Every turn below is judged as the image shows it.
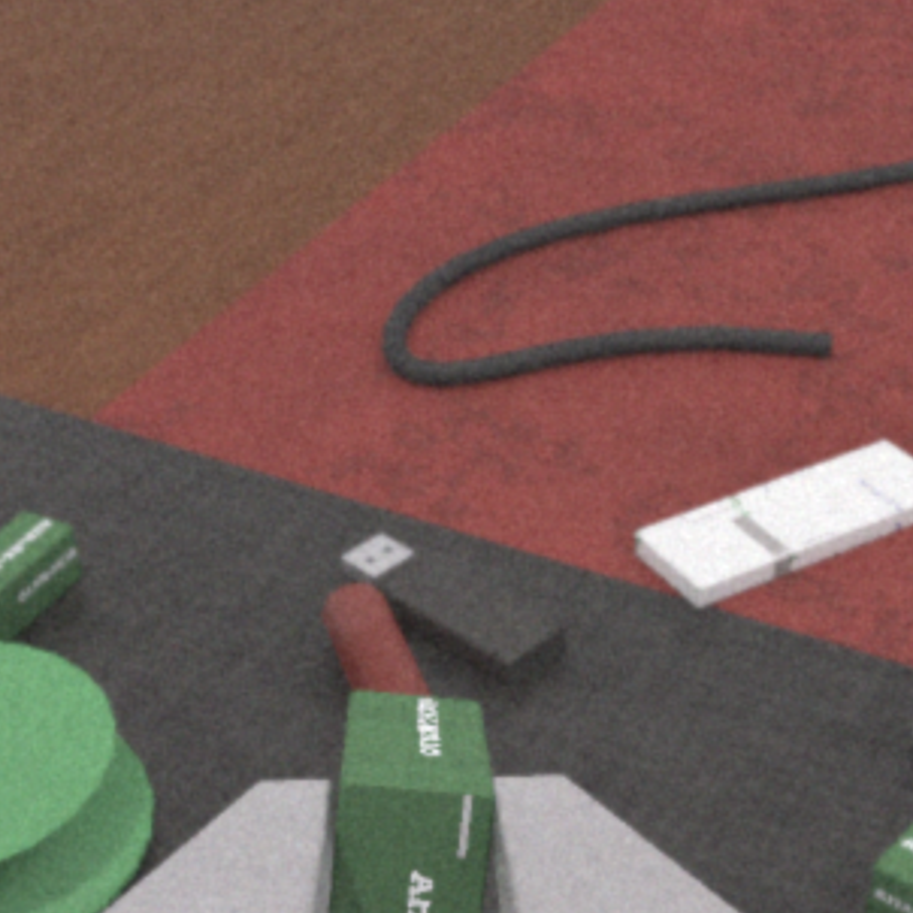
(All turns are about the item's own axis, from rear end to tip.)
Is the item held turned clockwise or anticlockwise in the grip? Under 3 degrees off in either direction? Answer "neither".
clockwise
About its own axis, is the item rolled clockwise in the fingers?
yes
